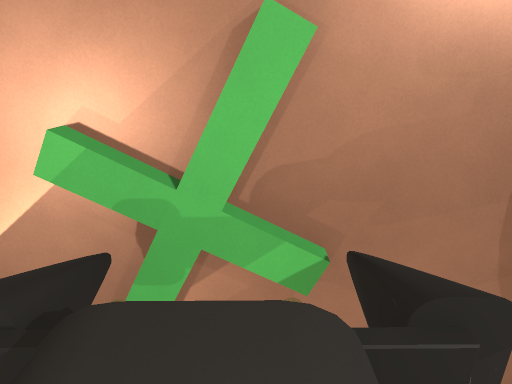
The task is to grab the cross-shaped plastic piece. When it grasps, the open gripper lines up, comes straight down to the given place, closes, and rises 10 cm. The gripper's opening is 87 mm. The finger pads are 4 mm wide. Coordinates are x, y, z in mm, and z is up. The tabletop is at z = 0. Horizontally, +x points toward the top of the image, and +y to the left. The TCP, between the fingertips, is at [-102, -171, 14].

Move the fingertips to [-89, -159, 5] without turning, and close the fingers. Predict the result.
It's held firmly, and lifts cleanly.
